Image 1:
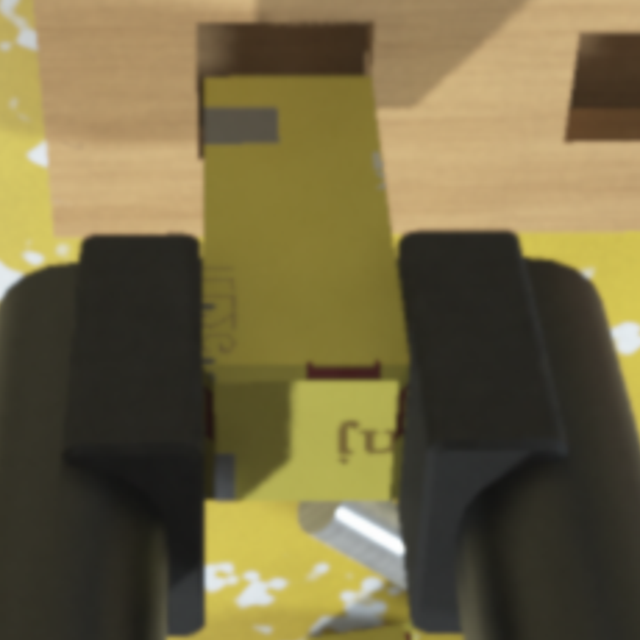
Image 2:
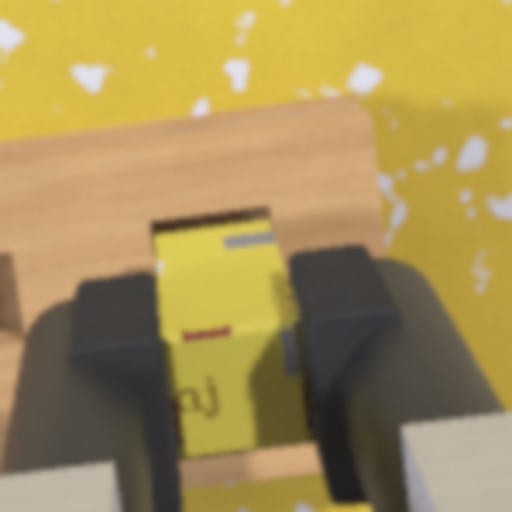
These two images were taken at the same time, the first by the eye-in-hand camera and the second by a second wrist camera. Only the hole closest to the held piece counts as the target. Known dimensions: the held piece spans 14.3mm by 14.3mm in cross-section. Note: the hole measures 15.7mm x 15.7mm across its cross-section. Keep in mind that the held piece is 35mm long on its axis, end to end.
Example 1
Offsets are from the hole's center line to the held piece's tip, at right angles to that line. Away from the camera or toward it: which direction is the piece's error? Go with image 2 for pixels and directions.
Toward the camera.

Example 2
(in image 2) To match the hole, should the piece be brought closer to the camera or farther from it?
Farther

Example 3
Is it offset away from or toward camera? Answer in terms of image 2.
Toward
